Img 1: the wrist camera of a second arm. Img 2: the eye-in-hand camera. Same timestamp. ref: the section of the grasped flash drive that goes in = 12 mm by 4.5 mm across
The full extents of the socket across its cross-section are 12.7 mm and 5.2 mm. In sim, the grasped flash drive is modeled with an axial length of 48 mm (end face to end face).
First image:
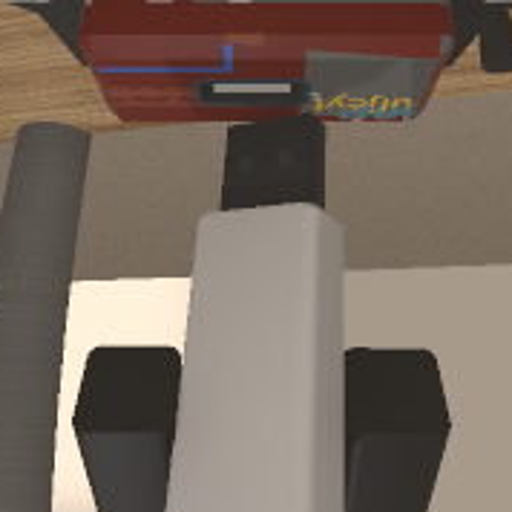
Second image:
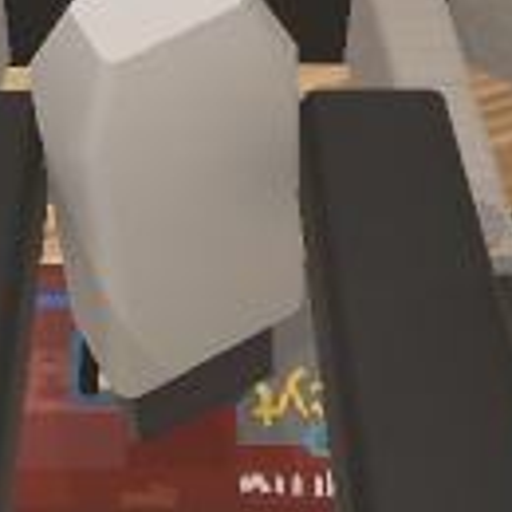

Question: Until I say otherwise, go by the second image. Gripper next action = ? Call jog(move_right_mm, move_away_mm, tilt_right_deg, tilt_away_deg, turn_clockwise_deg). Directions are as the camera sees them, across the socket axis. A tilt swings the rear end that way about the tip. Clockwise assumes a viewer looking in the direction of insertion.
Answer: jog(-3.0, 3.5, 3, -1, 28)
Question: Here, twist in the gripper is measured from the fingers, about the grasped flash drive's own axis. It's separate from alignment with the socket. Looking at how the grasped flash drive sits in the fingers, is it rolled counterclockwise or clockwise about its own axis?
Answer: Counterclockwise
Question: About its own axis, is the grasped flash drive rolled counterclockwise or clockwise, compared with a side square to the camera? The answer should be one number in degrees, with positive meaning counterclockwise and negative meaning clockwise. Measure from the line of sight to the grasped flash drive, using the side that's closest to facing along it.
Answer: 24
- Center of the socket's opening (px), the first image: (252, 92)
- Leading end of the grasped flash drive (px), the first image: (276, 125)
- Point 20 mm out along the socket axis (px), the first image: (250, 256)
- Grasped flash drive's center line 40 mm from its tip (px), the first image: (254, 505)
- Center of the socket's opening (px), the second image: (158, 365)
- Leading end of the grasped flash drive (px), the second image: (196, 388)
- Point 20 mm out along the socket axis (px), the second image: (156, 230)
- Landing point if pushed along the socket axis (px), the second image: (196, 405)
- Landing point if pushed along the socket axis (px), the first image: (276, 105)
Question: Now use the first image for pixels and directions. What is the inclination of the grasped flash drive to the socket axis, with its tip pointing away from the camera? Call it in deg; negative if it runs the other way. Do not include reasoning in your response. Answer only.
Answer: 1
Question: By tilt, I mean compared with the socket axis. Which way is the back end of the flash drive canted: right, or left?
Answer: It's canted left.
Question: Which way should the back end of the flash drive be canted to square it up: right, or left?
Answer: It should be canted right.
